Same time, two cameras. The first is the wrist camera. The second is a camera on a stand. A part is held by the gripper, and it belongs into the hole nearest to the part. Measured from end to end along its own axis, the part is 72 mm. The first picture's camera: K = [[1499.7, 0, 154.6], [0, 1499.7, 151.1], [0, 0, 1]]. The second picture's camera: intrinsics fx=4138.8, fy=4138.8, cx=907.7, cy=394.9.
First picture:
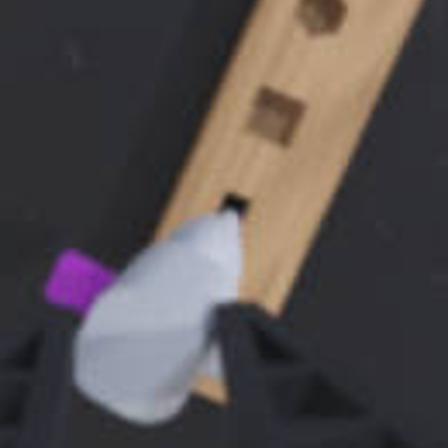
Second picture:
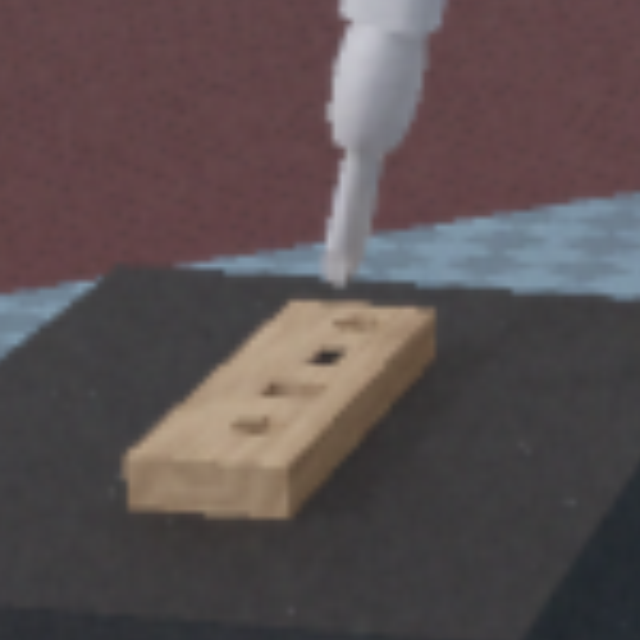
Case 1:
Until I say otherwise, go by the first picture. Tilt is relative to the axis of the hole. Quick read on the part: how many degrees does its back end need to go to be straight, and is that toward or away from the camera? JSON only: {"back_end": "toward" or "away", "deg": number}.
{"back_end": "away", "deg": 7}
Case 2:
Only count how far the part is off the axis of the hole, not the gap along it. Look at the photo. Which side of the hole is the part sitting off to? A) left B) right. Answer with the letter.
A
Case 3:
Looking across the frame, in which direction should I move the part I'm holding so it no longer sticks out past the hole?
To the right.
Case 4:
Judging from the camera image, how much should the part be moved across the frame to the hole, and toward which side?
1.9 mm toward the right
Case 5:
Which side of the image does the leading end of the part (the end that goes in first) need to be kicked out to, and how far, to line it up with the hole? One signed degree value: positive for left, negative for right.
9°
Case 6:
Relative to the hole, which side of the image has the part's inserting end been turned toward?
Right
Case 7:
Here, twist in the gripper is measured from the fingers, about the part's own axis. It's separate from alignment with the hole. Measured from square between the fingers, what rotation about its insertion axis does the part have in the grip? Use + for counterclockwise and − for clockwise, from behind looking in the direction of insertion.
-27°
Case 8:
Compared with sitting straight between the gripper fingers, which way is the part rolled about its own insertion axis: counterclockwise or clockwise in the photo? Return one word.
clockwise
